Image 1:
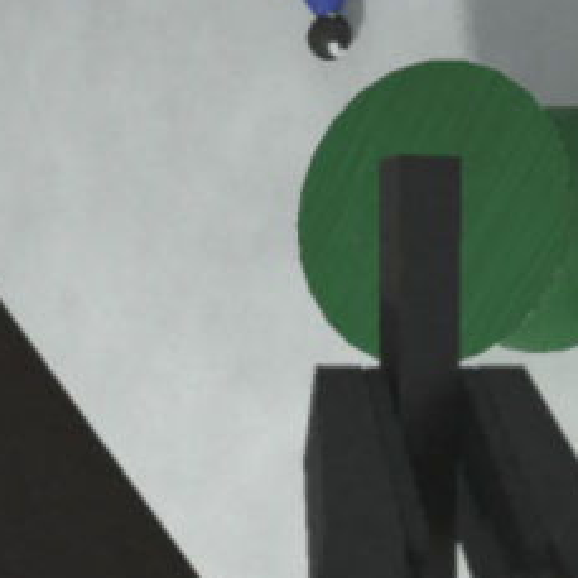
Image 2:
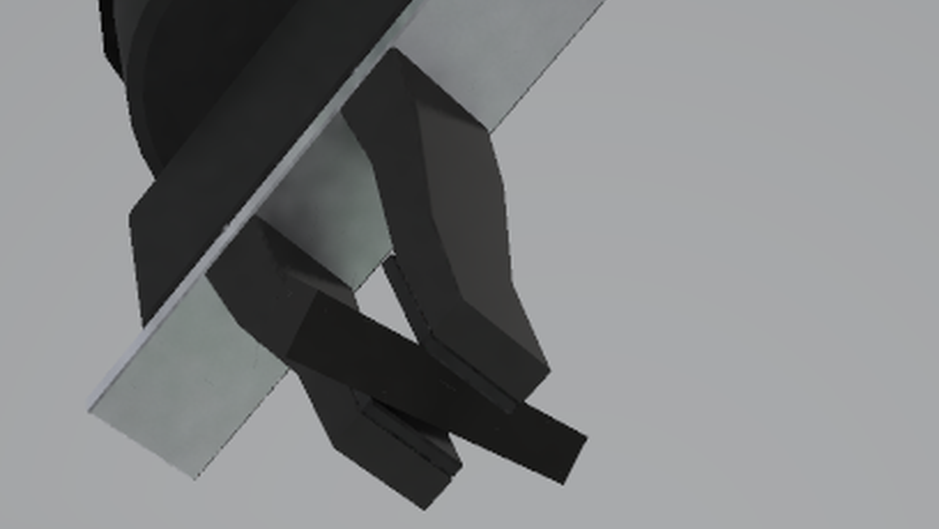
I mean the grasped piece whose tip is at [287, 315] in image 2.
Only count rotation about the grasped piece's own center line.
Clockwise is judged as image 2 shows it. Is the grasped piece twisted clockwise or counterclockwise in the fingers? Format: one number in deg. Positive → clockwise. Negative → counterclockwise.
-18
